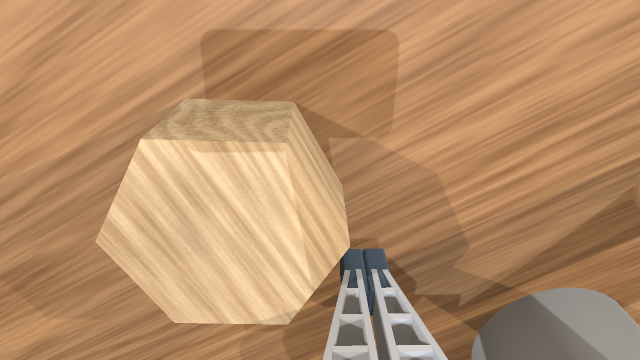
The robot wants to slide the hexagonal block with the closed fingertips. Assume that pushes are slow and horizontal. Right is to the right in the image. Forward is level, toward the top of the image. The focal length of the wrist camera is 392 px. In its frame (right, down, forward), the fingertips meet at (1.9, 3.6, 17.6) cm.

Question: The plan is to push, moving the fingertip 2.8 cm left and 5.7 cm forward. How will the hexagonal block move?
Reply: It slides, and turns counterclockwise by about 45° (seen from above).
